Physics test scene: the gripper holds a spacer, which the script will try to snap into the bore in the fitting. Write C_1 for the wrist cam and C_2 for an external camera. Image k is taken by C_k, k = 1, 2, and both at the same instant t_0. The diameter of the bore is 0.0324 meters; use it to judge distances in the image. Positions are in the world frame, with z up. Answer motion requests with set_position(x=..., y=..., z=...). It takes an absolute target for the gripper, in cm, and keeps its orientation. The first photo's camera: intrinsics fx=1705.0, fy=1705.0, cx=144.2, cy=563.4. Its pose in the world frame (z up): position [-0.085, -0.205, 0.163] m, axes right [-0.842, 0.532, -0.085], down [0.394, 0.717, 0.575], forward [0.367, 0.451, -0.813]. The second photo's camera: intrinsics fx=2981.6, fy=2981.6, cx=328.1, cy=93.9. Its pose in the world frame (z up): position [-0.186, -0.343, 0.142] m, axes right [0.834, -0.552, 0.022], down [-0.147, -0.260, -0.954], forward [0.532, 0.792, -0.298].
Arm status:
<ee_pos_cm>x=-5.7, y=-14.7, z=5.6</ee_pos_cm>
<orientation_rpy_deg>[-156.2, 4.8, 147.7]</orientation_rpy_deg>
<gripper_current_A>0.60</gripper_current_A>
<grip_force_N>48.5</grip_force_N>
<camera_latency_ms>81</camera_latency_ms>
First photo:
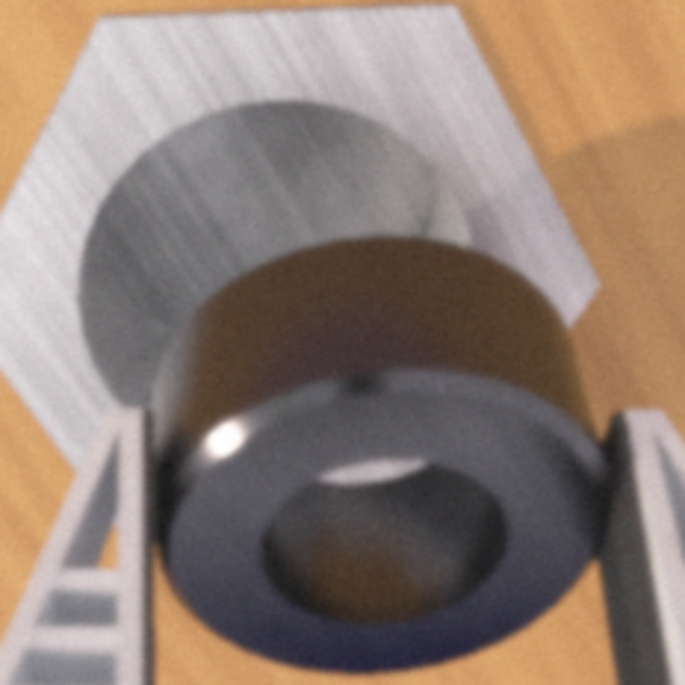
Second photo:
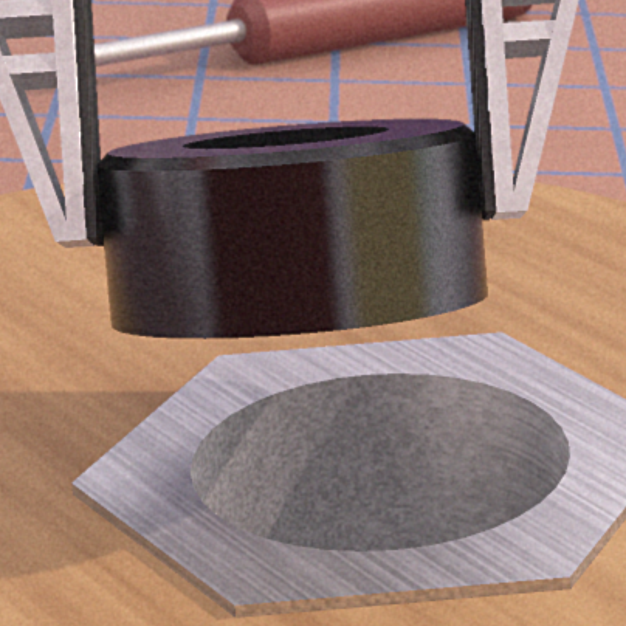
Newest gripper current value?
0.60 A
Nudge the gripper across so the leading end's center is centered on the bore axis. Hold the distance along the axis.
set_position(x=-5.4, y=-15.3, z=5.6)
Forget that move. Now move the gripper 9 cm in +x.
set_position(x=3.3, y=-14.7, z=5.6)
